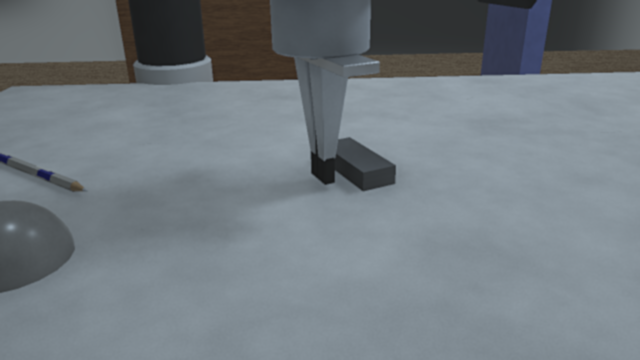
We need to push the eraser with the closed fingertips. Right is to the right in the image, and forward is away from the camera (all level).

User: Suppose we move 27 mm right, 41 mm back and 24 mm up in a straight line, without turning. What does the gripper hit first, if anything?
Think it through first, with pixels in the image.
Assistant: Path of the gripper's tip: [322, 178] to [371, 168]
Height above the table: 4 mm to 28 mm
Nothing is in the way.
Answer: Nothing
